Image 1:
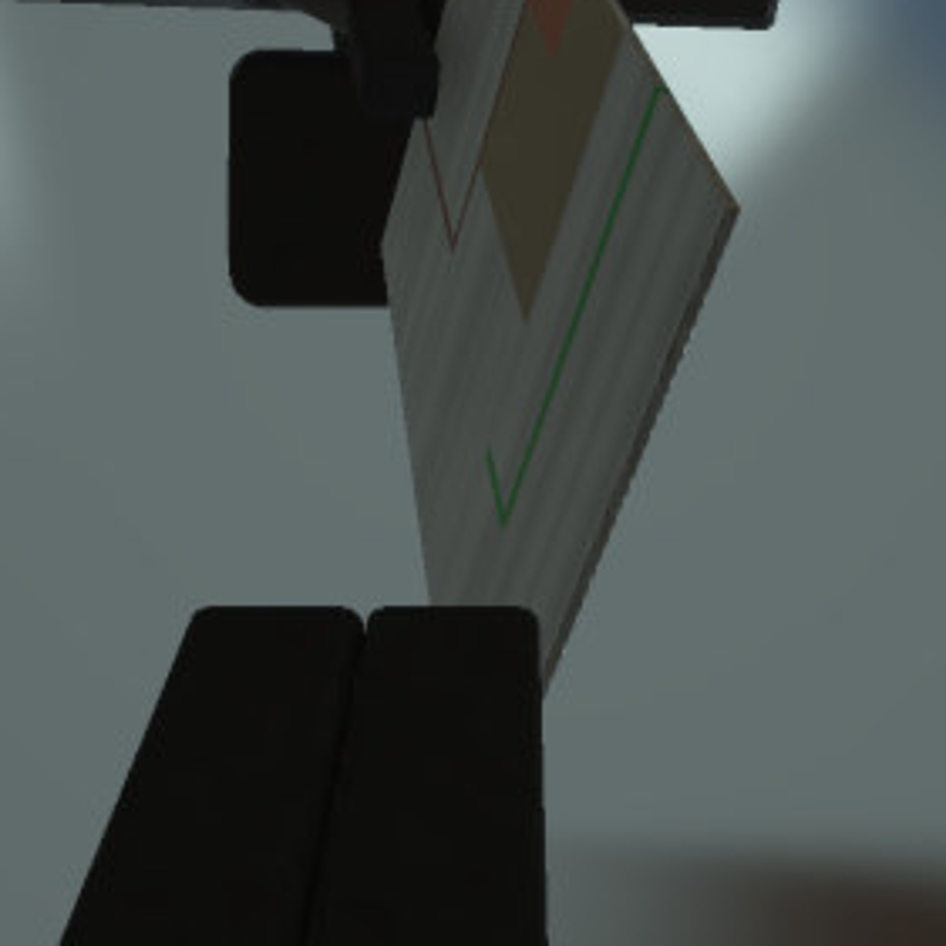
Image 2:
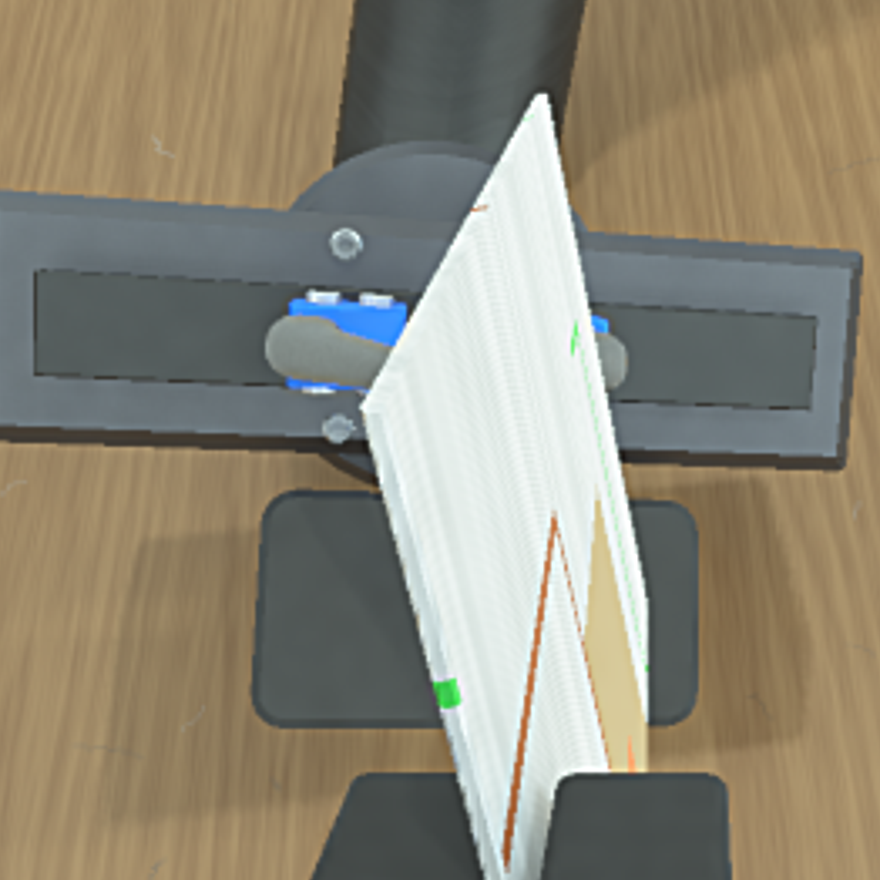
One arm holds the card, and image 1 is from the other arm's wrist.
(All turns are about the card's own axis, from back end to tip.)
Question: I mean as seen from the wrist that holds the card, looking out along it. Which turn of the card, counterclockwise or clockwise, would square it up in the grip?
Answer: Clockwise

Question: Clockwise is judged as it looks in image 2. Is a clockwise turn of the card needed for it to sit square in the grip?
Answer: Yes

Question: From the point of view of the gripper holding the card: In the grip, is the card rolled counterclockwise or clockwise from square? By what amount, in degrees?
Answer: 9° counterclockwise

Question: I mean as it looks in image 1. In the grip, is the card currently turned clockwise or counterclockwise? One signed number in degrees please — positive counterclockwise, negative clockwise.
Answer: -9
